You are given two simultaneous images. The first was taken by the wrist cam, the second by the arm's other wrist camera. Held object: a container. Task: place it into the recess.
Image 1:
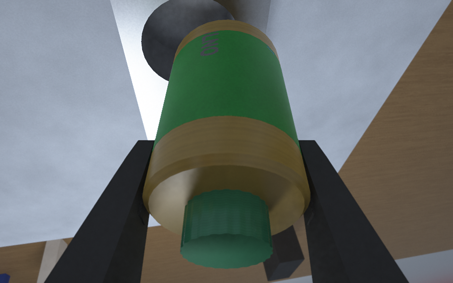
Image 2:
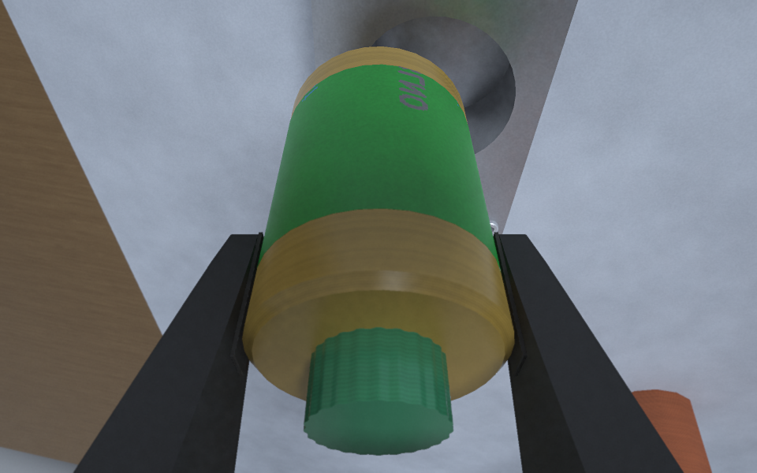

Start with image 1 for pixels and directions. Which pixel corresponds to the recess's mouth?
x=192, y=46
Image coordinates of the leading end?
x=226, y=69
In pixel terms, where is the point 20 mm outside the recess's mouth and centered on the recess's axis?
x=196, y=69
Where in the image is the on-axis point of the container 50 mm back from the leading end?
x=226, y=150
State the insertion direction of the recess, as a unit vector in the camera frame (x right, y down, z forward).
[-0.18, -0.75, 0.63]
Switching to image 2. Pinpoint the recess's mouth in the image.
x=433, y=98
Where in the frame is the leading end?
x=378, y=126
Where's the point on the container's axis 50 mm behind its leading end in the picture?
x=378, y=261
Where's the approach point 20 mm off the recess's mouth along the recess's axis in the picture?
x=426, y=133
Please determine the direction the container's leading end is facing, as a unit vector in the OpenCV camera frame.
[0.00, -0.74, 0.67]
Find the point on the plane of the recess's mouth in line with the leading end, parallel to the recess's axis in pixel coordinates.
x=390, y=91
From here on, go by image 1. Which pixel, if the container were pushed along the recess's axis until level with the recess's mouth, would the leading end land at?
x=219, y=45
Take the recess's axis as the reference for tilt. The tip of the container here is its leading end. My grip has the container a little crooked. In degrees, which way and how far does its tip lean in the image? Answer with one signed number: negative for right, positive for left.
-9.8°
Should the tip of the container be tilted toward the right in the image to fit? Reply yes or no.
no
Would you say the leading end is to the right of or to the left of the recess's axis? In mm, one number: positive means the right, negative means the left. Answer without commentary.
13.5
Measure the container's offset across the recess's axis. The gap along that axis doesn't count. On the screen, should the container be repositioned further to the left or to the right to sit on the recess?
It should be repositioned further to the left.
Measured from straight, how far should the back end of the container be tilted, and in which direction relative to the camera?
3.9°, away from the camera
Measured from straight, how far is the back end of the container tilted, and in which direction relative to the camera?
3.9°, toward the camera
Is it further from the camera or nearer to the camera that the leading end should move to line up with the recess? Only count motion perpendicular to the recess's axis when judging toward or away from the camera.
nearer
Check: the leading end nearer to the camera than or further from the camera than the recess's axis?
further
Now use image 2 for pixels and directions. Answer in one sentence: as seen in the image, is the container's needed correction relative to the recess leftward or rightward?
Its needed correction is rightward.
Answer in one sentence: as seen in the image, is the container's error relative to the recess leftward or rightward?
Its error is leftward.
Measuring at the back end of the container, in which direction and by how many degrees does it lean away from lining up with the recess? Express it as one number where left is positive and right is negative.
-10.5°
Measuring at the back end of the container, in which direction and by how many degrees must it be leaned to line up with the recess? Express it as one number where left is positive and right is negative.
+10.5°
